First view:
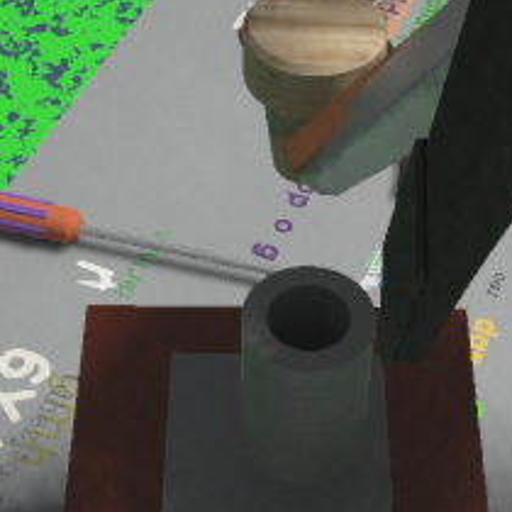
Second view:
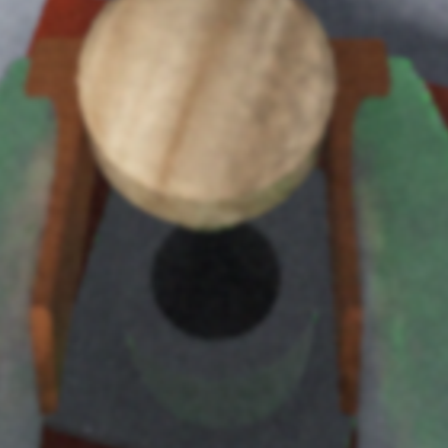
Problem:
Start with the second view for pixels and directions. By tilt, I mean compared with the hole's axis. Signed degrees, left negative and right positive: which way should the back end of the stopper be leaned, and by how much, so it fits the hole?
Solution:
-2°
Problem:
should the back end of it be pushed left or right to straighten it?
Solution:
left
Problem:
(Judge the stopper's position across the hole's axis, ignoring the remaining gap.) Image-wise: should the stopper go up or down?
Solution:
Down
